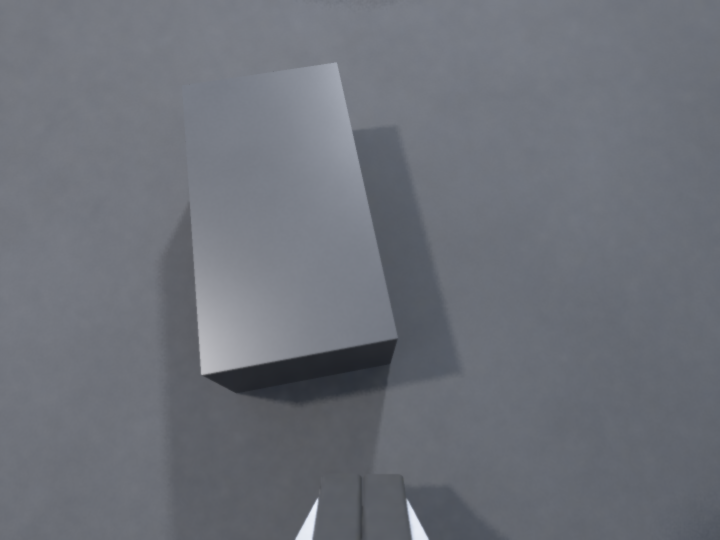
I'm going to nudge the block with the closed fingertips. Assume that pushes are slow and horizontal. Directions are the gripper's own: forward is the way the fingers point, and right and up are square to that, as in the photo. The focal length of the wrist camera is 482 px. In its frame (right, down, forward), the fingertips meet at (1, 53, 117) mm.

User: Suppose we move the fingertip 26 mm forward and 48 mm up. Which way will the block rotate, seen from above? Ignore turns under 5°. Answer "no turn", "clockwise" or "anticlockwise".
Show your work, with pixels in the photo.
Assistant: The push goes from (362, 490) to (364, 279).
In the photo, it goes mostly up.
The center of mass is at (287, 225). Projected to the push's height, it's at (284, 218).
The push's line passes right of the center of mass.
Pushing up, right of the center of mass, turns it counterclockwise.
Answer: anticlockwise

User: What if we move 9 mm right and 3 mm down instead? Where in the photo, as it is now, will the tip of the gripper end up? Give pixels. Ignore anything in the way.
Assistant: (400, 501)

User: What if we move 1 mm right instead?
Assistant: (366, 490)
